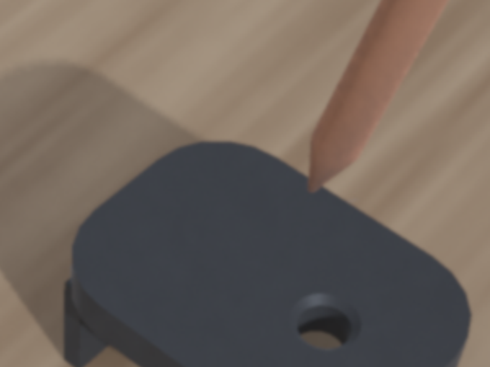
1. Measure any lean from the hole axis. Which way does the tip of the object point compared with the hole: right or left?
Left
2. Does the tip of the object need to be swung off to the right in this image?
Yes.
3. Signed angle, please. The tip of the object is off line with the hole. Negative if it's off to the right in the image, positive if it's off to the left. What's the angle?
11°
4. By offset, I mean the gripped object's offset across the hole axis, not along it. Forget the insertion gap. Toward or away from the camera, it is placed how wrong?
Too far away from the camera
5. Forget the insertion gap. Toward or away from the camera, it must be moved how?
Toward the camera
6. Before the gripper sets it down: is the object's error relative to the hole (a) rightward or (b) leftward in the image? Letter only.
b
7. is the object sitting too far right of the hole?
no
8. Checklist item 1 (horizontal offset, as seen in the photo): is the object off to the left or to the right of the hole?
Left
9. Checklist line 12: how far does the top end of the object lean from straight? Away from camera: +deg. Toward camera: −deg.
-4°
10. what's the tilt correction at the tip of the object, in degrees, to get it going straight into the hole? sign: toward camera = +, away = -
+4°
